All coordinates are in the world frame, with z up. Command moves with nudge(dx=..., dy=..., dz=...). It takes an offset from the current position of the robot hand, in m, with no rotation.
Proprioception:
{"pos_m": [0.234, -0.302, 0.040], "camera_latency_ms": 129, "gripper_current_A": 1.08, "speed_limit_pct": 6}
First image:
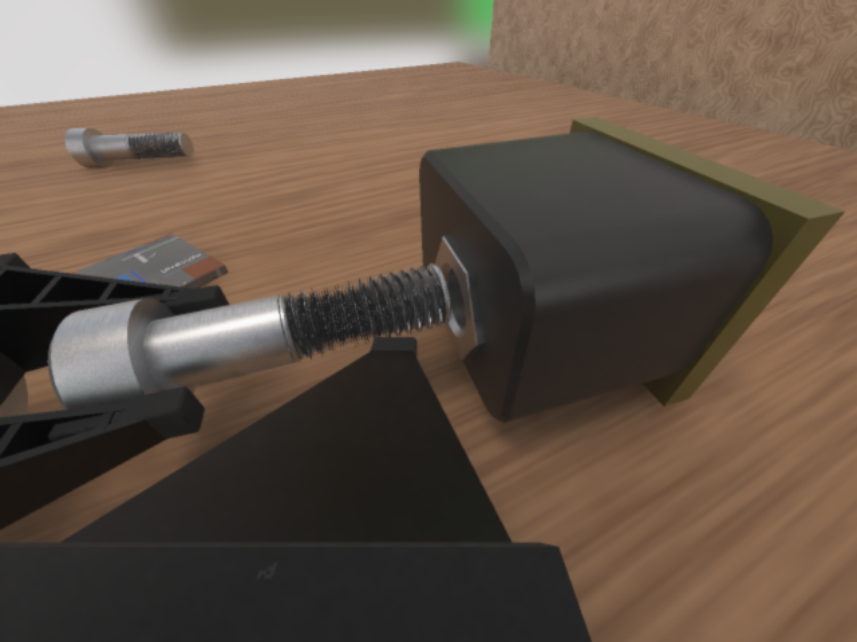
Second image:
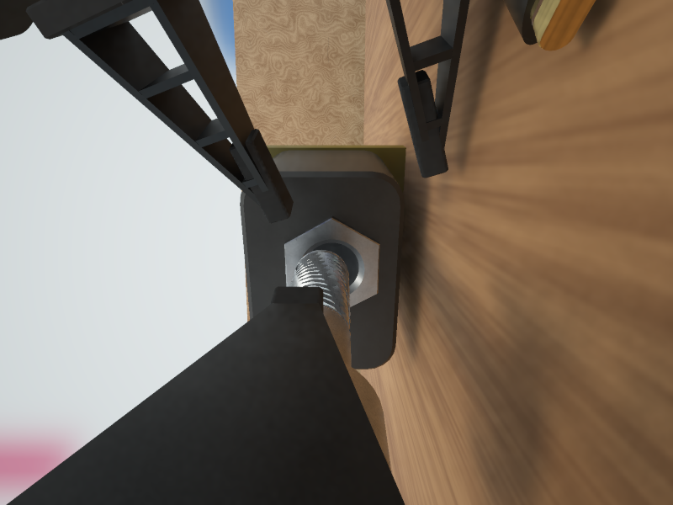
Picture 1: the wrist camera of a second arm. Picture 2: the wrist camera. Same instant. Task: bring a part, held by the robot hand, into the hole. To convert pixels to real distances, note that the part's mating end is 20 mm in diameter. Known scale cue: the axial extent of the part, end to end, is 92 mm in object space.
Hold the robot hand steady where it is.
nudge(dx=0.000, dy=0.000, dz=0.000)
